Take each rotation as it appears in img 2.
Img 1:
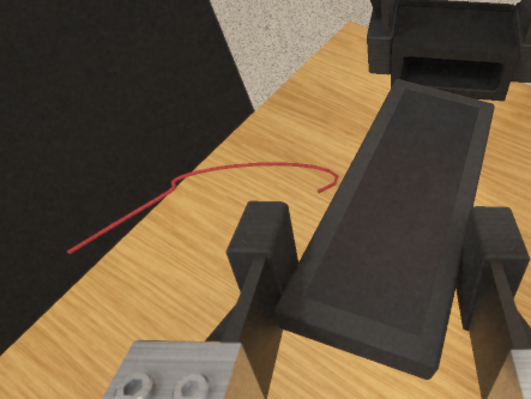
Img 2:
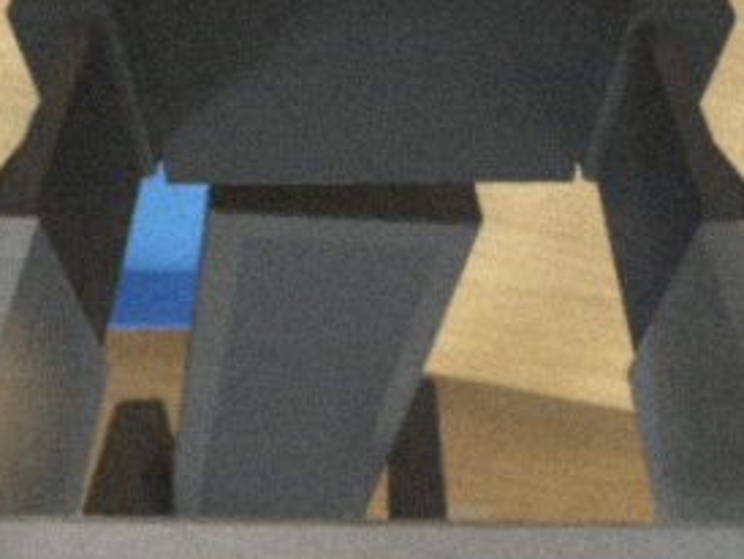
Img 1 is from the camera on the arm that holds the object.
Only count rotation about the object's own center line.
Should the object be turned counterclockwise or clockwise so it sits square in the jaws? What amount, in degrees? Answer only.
4° clockwise
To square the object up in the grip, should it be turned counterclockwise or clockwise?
Clockwise
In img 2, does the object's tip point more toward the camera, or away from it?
Toward
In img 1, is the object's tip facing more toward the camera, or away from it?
Away
